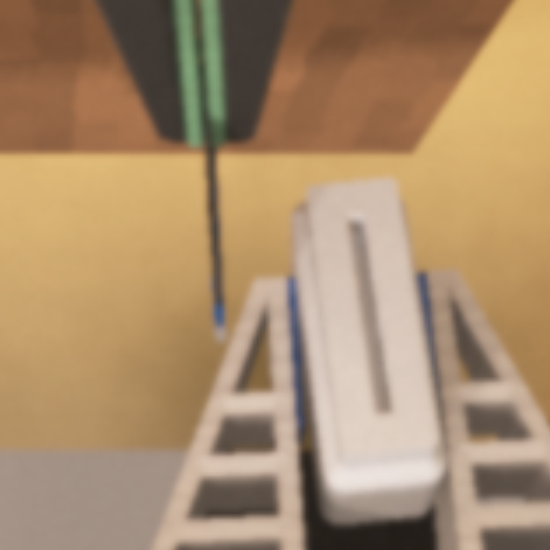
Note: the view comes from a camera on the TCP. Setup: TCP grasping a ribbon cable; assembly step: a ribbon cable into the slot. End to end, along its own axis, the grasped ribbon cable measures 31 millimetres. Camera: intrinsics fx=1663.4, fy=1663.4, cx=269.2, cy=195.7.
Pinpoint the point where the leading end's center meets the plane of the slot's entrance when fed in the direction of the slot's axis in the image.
(217, 248)
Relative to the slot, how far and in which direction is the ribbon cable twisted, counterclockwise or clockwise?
It's twisted 3° clockwise.
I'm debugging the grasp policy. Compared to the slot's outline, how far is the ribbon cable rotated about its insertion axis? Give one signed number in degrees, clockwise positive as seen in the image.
3°
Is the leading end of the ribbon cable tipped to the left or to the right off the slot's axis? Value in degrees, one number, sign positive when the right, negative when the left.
0
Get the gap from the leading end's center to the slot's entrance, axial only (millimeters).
0.6
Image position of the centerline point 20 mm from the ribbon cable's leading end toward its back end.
(210, 160)
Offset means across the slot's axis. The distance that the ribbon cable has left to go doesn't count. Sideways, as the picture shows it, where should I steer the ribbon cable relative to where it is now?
Further right
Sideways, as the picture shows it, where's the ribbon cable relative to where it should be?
Too far left
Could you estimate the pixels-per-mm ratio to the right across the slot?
9.7
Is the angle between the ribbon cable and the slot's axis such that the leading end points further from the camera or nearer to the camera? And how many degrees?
1 degree nearer
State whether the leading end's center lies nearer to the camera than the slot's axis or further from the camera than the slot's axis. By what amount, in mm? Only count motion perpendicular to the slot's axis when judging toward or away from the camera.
6.4 mm further
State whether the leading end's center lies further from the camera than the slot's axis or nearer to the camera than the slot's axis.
further
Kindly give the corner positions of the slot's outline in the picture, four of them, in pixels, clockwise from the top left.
(348, 217), (362, 215), (392, 410), (377, 412)
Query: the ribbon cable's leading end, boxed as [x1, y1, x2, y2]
[208, 156, 225, 341]
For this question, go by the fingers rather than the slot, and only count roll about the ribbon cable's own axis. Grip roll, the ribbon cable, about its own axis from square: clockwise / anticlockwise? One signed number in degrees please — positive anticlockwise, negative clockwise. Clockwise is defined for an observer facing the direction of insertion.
3
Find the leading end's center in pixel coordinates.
(216, 246)
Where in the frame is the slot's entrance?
(370, 311)
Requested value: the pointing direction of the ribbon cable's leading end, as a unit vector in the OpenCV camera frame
[0.00, 0.43, 0.90]
